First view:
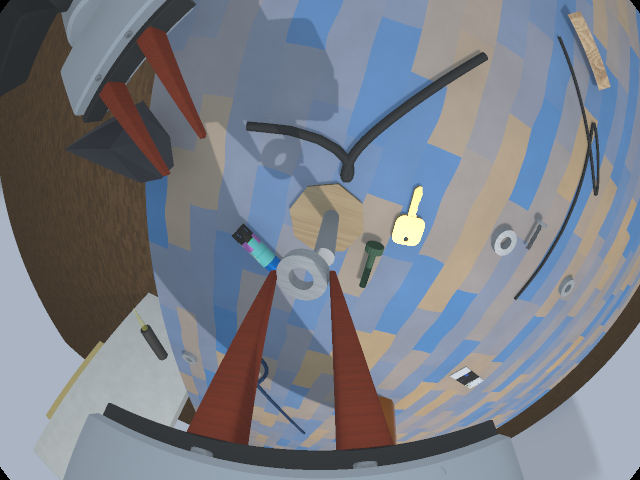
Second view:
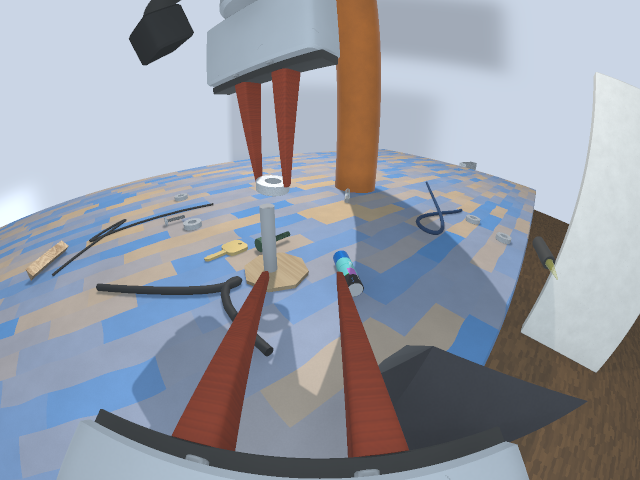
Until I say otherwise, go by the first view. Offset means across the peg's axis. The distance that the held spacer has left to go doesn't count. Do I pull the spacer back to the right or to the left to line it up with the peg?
right

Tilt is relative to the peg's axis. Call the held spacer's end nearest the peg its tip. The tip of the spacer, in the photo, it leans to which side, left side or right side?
right

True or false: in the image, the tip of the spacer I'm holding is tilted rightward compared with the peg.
True

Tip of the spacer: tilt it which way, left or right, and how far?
9° to the left
